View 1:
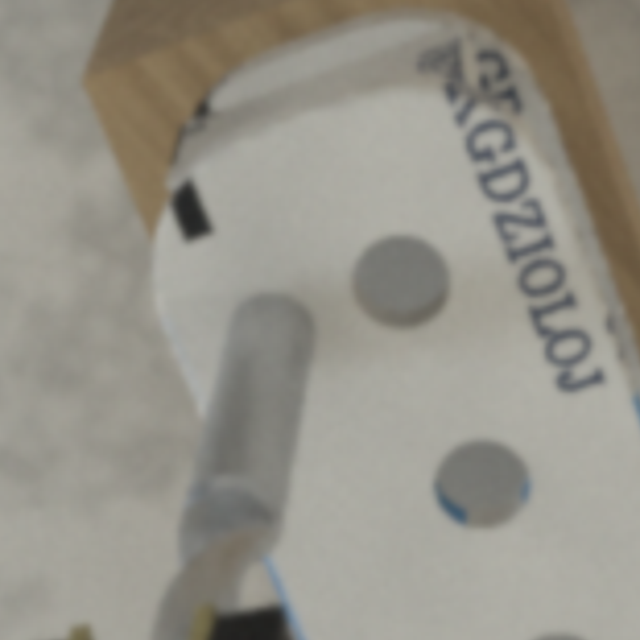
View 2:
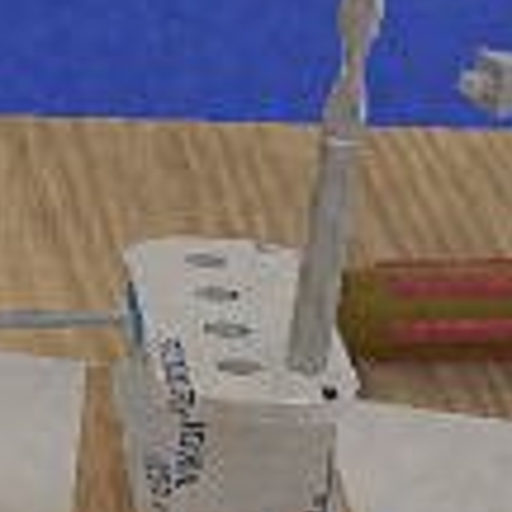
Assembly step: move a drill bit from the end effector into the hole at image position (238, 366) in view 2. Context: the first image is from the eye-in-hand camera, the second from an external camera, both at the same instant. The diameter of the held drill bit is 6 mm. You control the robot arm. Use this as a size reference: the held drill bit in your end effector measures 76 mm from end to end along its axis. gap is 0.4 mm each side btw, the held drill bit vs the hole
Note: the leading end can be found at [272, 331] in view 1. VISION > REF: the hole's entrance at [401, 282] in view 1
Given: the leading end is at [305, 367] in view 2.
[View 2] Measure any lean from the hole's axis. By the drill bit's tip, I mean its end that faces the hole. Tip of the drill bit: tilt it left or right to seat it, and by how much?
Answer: Right by 1.6°
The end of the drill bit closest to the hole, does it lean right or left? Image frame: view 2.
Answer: It leans left.
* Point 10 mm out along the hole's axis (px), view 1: [400, 330]
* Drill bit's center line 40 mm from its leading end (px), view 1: [222, 566]
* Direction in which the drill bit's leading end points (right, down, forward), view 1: [0.00, -0.42, 0.91]
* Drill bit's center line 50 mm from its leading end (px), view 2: [359, 21]
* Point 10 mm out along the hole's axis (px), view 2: [246, 299]
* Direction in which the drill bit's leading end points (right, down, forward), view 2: [-0.04, 0.87, 0.48]
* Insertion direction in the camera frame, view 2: [-0.02, 0.88, 0.48]
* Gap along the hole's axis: 0 mm
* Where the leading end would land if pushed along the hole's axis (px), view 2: [305, 368]
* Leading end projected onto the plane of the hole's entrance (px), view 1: [272, 330]
